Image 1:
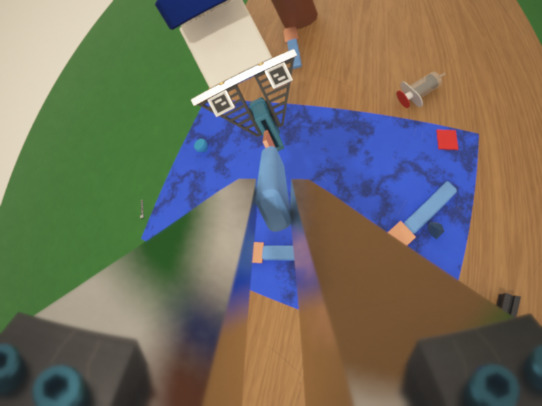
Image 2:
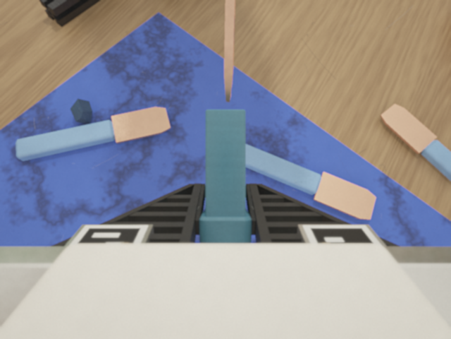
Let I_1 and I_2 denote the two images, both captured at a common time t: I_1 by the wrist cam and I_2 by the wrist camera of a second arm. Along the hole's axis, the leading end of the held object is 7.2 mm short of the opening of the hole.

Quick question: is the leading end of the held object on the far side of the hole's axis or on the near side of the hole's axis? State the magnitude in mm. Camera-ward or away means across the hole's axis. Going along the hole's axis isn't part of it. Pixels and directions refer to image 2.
4 mm to the far side
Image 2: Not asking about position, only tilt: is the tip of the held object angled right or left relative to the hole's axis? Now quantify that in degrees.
1 degree left
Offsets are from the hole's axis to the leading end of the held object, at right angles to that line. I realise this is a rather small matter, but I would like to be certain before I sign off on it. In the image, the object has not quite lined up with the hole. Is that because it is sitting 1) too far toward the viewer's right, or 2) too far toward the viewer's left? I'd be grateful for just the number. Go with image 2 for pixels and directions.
1
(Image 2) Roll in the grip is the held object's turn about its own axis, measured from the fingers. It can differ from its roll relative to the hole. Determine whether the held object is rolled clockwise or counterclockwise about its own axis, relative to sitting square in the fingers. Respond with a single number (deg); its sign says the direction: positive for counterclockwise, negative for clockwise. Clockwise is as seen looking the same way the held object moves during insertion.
24
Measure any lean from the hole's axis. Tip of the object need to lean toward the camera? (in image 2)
Yes
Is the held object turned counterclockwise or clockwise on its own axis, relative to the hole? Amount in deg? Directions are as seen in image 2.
2 degrees clockwise
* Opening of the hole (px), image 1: (270, 134)
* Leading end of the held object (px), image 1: (272, 144)
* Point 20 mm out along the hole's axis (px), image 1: (274, 147)
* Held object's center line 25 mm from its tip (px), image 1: (273, 151)
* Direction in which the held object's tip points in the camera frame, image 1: [0.00, -0.40, 0.92]
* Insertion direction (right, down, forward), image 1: [-0.15, -0.63, 0.76]
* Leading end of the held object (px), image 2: (228, 98)
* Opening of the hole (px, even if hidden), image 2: (225, 118)
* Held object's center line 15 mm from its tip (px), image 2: (229, 48)
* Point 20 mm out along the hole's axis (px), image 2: (225, 53)
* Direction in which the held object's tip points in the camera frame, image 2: [-0.02, 0.95, 0.33]
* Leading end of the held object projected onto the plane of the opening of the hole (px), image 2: (228, 120)
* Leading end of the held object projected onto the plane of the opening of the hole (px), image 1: (271, 139)
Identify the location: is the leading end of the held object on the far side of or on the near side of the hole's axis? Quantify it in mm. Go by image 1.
4 mm to the far side
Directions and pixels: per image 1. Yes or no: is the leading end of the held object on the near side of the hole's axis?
No
